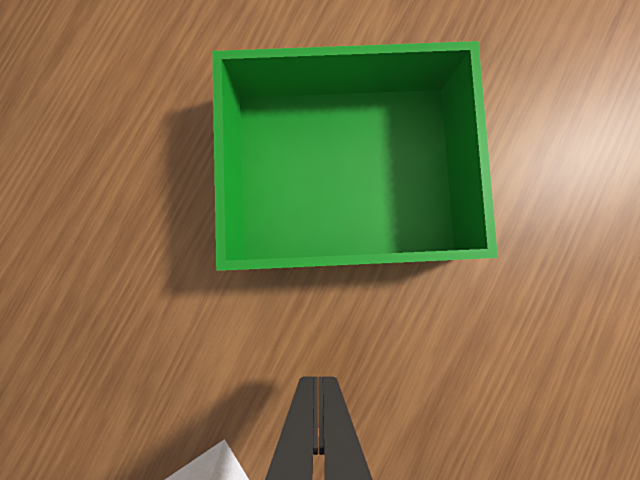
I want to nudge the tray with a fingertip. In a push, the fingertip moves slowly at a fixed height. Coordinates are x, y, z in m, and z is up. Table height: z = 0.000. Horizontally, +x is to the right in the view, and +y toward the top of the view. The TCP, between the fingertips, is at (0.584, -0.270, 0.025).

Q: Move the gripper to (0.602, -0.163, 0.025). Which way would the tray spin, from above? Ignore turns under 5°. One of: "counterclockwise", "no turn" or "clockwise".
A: no turn

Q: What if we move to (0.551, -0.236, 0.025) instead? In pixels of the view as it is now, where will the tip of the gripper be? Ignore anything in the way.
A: (242, 299)

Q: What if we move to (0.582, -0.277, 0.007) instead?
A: (313, 378)
